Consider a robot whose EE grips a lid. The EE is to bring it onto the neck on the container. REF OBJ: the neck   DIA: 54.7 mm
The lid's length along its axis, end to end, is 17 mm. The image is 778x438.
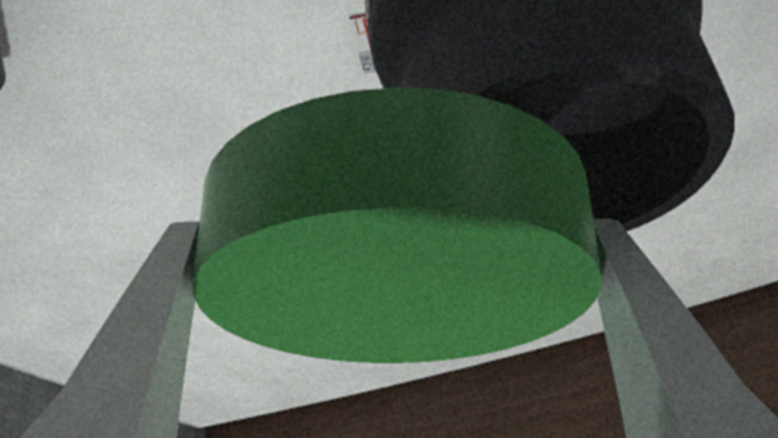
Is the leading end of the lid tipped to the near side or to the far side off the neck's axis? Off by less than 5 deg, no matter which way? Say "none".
none
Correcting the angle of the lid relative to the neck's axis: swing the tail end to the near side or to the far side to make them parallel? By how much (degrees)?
near side, 1.7 deg
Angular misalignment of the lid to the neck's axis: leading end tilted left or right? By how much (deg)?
right, 4.5 deg
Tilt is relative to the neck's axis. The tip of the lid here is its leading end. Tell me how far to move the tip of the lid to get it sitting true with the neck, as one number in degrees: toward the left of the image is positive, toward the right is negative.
4.5°
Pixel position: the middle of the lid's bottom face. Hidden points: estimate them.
(395, 205)
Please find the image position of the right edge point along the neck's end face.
(728, 147)
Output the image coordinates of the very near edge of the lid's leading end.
(343, 90)
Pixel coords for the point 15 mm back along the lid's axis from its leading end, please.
(397, 293)
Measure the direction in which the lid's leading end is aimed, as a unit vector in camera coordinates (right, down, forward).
[0.00, -0.91, 0.41]
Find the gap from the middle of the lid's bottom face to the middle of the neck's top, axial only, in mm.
3 mm
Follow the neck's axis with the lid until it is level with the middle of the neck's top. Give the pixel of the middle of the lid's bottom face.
(393, 191)
